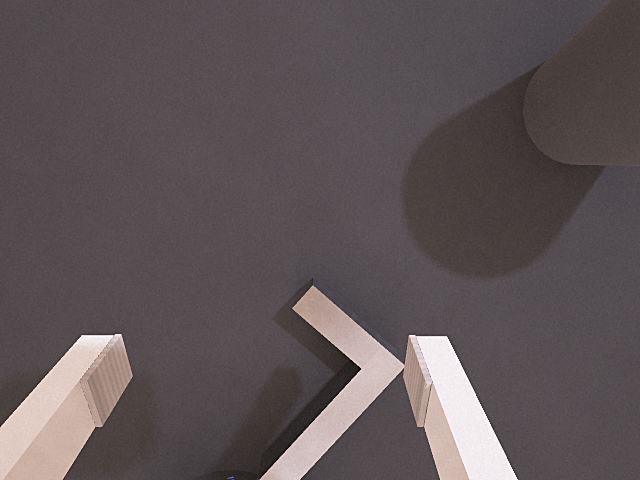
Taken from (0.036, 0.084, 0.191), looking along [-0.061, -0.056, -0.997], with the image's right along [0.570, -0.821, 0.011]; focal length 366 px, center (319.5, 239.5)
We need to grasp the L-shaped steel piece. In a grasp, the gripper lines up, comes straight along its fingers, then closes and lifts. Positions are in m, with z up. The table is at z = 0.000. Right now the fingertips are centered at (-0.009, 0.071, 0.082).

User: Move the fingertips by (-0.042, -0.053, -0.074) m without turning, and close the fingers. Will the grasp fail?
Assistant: No

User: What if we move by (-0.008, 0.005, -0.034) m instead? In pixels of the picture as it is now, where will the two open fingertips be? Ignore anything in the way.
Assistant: (151, 330) and (364, 330)

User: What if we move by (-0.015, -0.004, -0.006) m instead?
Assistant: (124, 391) and (386, 391)

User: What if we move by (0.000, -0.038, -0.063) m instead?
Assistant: (260, 346) and (436, 346)

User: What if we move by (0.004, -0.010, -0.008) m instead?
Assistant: (174, 352) and (431, 353)

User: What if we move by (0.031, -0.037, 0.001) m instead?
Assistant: (283, 342) and (562, 342)

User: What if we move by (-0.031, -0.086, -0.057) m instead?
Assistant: (307, 457) and (484, 457)

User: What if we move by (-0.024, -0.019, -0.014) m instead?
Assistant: (158, 424) and (399, 424)

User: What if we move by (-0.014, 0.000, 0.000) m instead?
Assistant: (103, 391) and (379, 391)
